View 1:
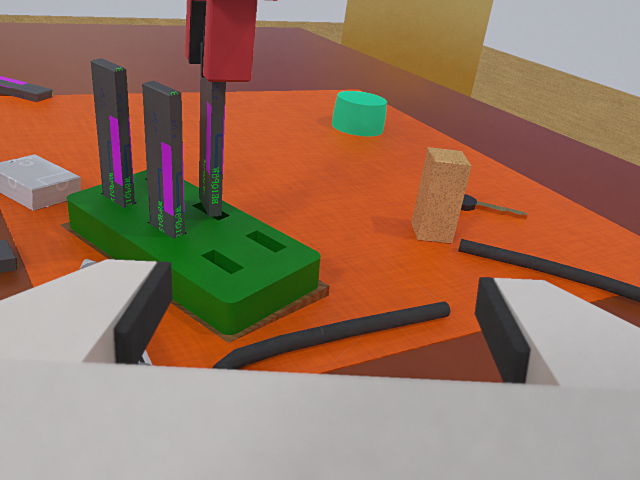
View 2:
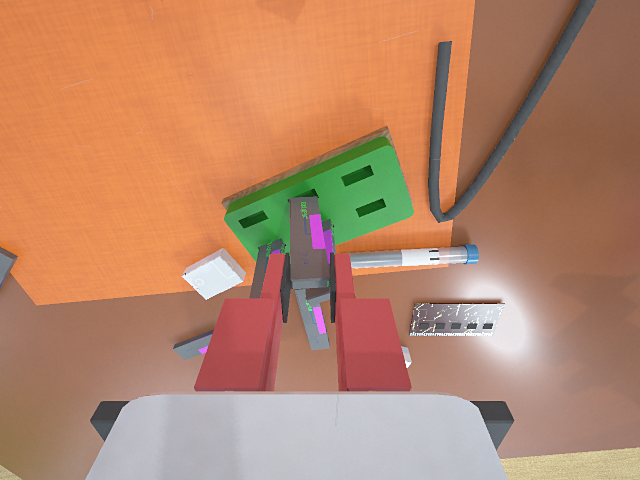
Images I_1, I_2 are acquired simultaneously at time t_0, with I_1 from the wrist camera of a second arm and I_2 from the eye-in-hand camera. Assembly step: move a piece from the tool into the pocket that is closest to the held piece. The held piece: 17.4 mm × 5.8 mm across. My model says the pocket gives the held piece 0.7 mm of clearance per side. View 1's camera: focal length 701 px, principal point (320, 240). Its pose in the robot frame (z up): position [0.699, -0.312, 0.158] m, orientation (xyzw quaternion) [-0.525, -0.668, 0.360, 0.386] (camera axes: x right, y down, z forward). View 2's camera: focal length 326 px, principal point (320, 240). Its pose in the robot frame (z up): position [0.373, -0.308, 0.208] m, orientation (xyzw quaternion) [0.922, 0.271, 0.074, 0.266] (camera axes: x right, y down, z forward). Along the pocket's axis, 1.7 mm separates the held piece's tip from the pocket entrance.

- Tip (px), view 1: (209, 207)
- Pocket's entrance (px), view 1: (210, 210)
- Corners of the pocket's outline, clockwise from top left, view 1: (191, 205), (203, 200), (230, 215), (218, 220)
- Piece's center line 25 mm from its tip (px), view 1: (211, 159)
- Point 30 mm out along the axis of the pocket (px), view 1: (210, 150)
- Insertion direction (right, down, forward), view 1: [-0.08, 0.86, 0.51]
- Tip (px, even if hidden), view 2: (303, 200)
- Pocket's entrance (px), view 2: (303, 198)
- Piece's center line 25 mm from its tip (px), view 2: (305, 222)
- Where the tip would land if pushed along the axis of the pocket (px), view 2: (303, 199)
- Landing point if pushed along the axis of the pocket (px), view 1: (209, 210)
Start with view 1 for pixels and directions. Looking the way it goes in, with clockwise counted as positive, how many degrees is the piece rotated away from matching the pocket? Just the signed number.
+25
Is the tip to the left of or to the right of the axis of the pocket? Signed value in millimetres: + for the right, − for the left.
-0.4
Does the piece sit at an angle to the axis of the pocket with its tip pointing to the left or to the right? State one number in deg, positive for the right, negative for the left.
-1
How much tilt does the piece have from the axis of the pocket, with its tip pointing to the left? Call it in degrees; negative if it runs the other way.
+1
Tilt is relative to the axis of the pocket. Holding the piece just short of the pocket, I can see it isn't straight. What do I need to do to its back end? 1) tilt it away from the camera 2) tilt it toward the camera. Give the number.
1
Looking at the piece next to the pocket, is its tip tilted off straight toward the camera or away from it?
Its tip is tilted off away from the camera.
